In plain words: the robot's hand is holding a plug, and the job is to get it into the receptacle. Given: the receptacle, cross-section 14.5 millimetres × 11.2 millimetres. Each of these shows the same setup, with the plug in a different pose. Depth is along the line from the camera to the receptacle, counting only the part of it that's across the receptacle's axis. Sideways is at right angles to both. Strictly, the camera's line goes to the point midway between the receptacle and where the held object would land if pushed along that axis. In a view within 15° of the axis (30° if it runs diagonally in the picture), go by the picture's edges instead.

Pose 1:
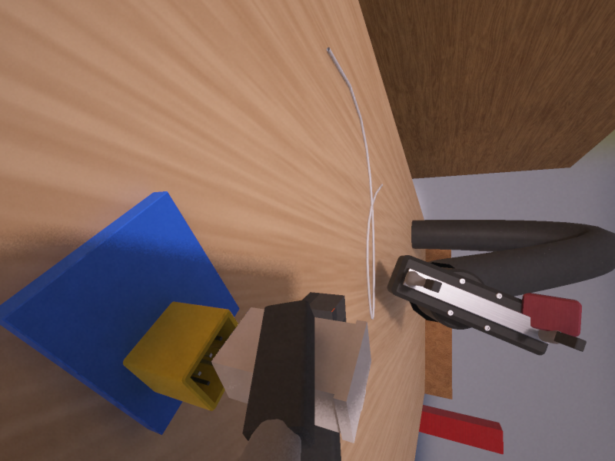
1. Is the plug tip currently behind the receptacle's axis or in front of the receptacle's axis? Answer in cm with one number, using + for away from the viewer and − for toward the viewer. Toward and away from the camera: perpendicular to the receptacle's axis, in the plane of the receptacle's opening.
-0.35
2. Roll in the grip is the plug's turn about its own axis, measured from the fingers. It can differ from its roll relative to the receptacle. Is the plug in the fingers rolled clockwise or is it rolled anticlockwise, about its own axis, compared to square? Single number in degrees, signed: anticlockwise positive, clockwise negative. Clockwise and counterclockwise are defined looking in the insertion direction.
-9
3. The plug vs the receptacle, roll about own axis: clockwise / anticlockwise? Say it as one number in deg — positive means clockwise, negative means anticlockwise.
9

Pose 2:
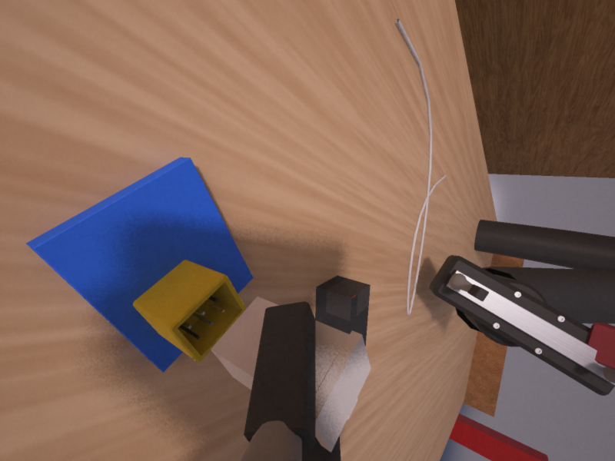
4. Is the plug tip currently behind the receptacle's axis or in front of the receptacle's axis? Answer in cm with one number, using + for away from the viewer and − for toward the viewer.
0.00
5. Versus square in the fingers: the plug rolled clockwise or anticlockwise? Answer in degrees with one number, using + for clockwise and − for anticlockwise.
0
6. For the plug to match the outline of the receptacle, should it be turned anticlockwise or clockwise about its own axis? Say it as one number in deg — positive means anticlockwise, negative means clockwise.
0

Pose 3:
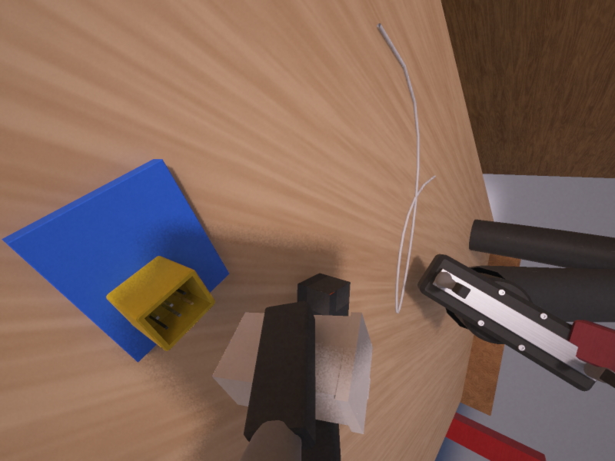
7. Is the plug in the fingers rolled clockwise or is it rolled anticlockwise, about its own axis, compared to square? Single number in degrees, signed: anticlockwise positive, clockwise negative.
0
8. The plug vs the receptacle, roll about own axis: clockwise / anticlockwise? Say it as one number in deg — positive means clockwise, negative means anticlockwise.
0

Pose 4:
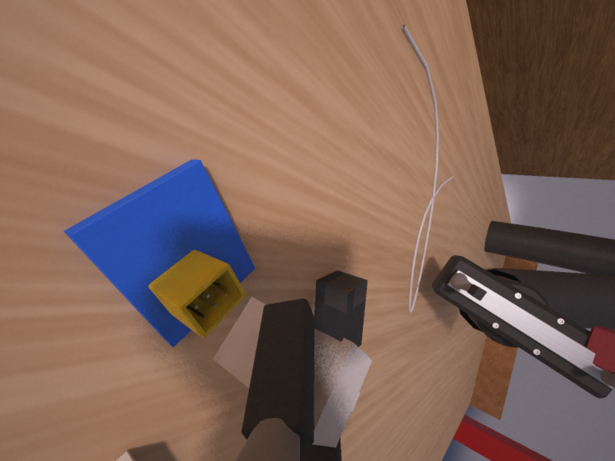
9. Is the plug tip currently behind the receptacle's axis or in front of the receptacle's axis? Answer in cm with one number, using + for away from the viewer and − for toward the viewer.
-0.47
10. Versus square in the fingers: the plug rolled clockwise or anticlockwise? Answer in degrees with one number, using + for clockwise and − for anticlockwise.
-17
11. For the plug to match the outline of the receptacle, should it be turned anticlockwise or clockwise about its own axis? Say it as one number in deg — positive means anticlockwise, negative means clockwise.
-17

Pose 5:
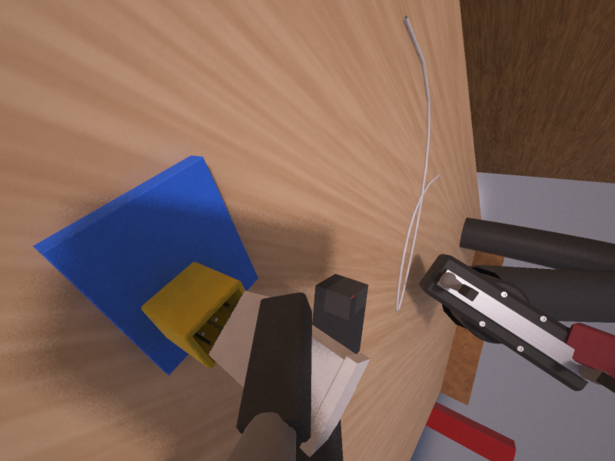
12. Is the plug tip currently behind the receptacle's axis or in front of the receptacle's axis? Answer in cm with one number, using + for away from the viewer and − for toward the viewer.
-0.46
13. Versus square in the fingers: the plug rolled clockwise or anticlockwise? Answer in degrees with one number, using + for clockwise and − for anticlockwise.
-31
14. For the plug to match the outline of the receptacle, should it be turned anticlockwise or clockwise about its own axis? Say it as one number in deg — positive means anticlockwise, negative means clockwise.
-31

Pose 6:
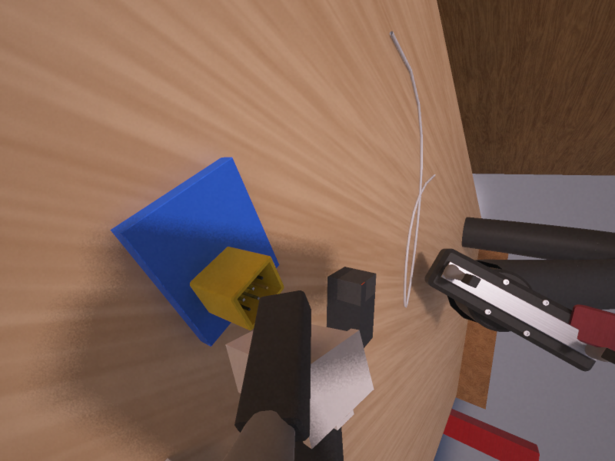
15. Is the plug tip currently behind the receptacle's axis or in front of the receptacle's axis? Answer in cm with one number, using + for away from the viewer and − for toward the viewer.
-0.60
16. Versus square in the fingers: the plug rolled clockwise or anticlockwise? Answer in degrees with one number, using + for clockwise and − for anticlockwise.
24
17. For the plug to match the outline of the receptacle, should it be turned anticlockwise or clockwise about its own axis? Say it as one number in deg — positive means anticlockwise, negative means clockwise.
25

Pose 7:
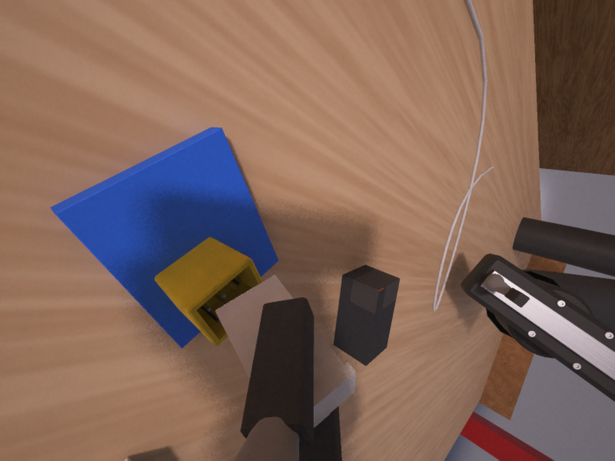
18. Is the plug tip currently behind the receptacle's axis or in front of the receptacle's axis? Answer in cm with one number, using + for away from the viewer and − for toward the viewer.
0.06
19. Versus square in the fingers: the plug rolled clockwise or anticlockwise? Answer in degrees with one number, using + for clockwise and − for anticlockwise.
2
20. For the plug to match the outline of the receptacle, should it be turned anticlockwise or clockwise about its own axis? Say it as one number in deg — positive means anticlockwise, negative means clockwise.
1
